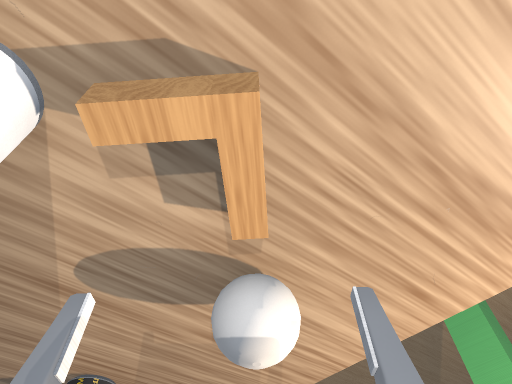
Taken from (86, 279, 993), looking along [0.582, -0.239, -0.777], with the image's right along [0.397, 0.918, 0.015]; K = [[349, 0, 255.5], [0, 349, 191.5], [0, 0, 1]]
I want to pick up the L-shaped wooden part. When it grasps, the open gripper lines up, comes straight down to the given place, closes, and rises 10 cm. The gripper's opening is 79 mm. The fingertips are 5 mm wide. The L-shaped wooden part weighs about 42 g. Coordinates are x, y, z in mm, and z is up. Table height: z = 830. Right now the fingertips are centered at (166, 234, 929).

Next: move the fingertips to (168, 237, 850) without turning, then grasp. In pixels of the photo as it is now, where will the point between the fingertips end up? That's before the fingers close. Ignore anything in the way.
(239, 153)

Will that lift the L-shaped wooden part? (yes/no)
yes
